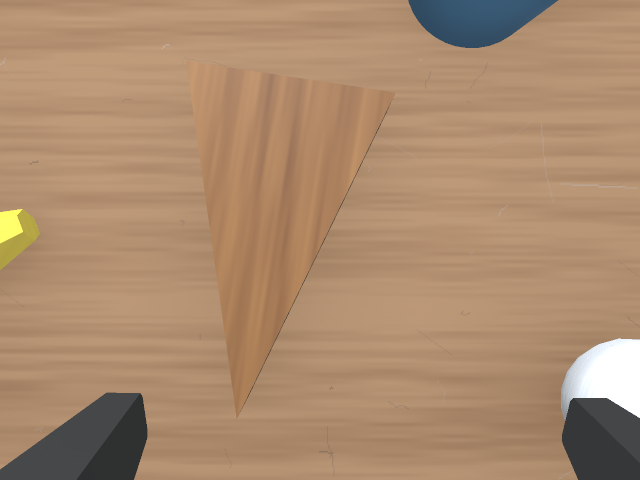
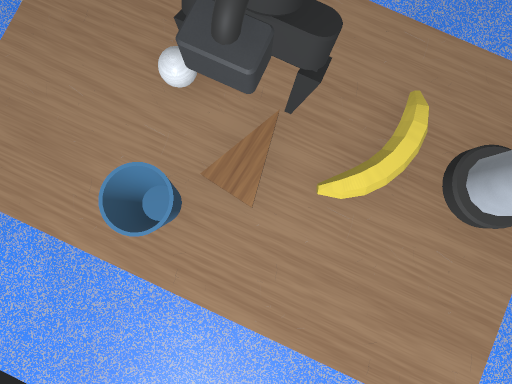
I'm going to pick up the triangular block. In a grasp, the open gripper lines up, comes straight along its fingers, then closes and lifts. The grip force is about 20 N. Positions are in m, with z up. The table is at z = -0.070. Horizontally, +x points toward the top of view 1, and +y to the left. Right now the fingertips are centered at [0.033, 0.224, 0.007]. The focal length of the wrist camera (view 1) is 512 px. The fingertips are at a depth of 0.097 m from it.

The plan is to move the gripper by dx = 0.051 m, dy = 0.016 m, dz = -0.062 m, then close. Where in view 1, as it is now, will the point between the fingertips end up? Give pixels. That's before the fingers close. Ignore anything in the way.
[289, 194]

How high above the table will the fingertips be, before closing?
0.015 m

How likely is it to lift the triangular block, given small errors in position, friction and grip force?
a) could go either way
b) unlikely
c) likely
c
